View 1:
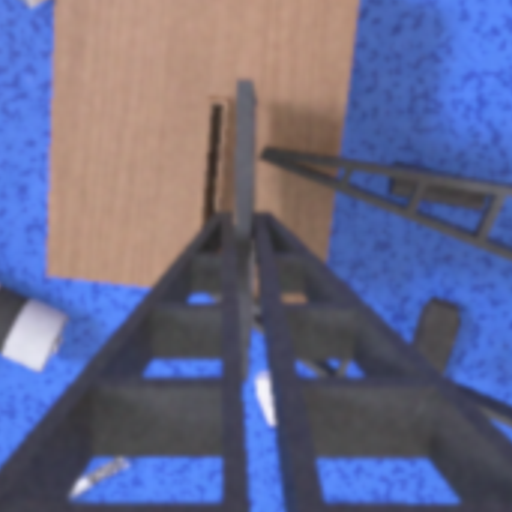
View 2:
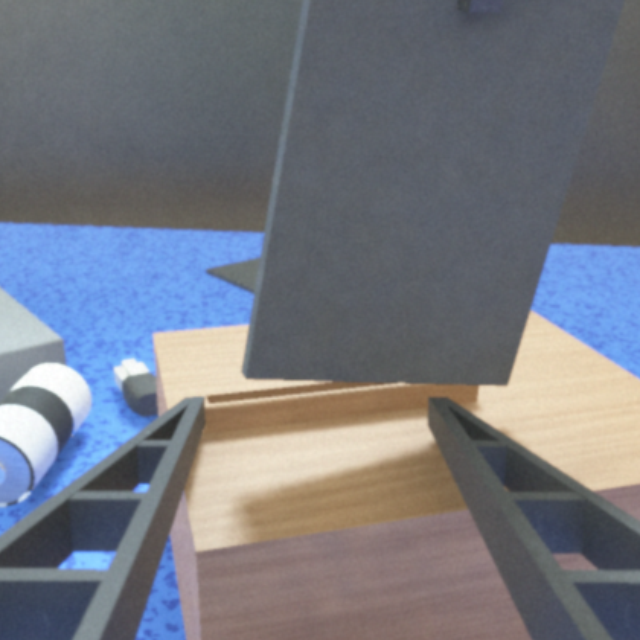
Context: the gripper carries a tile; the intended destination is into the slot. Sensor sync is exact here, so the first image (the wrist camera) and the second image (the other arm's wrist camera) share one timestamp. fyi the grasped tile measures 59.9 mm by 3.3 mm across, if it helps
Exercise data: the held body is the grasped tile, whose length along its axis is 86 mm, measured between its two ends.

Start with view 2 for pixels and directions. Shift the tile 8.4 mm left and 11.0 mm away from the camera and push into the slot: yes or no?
No. Swing the tile's tail end 9.5° left and 3.5° towards the camera, pivoting on its leading end. Turn it 4.8° clockwise, as seen from its tail end. Then make that move, and guide it straight in.
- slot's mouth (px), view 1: [210, 194]
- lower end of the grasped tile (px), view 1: [250, 192]
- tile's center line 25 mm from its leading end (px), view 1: [248, 200]
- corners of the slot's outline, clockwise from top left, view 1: [211, 103], [224, 104], [209, 280], [196, 279]
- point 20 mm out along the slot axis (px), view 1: [204, 211]
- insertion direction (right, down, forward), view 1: [0.08, -0.21, 0.97]
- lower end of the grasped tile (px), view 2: [382, 380]
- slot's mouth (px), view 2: [342, 385]
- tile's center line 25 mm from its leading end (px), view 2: [410, 263]
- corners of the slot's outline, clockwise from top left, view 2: [205, 395], [463, 368], [471, 375], [208, 404]
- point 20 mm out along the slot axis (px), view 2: [345, 300]
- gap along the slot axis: 7.0 mm
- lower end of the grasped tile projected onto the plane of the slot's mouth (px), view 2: [380, 410]
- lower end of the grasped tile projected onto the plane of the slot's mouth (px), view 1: [251, 186]
